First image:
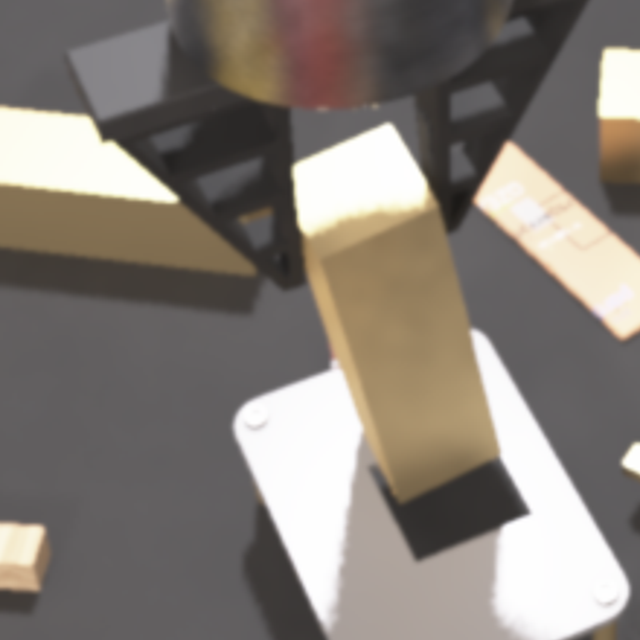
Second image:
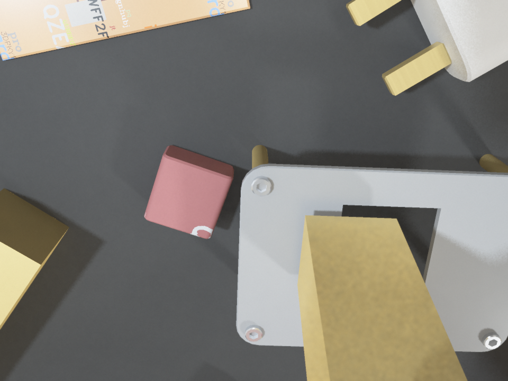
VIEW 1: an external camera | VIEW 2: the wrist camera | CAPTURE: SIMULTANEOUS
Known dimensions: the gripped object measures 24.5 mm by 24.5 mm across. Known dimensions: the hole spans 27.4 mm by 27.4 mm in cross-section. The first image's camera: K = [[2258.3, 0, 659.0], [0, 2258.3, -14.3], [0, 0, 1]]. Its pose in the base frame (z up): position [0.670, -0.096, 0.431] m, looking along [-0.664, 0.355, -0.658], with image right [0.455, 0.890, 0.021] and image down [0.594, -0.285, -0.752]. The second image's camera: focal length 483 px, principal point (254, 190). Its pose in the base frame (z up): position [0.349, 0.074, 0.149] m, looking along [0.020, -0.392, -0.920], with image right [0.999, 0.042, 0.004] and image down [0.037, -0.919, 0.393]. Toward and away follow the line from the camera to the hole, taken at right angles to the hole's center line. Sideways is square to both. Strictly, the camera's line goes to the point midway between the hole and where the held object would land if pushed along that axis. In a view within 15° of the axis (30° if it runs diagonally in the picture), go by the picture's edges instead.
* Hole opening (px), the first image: (450, 490)
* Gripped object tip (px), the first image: (429, 437)
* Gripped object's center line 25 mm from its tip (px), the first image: (409, 369)
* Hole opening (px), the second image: (384, 249)
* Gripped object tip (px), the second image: (344, 253)
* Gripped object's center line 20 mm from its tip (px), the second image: (357, 304)
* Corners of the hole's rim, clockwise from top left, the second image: (342, 204), (441, 208), (423, 291), (332, 288)
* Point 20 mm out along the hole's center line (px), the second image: (405, 290)
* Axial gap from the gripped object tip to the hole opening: 3.7 mm
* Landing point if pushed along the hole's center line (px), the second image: (342, 246)
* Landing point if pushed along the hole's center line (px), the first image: (430, 447)

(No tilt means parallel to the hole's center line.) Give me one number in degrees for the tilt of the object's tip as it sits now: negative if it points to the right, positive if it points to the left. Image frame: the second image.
-4°

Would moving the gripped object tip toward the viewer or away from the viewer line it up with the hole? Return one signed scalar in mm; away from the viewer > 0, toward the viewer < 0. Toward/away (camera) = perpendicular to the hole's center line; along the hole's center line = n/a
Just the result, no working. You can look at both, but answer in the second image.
6.1

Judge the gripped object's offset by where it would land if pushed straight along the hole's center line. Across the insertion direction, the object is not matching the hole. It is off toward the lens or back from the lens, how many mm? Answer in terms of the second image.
Toward the lens, 6.1 mm.

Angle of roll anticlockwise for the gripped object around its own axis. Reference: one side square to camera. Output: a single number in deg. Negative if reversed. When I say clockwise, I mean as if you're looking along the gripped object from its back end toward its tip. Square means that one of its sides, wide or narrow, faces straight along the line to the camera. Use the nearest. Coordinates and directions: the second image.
-19

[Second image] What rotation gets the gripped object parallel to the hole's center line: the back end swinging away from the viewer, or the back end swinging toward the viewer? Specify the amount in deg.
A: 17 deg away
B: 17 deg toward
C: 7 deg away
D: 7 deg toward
D

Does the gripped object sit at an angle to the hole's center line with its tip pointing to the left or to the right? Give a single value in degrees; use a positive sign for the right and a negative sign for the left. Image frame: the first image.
7

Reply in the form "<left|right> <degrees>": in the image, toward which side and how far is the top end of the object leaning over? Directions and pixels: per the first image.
left 7
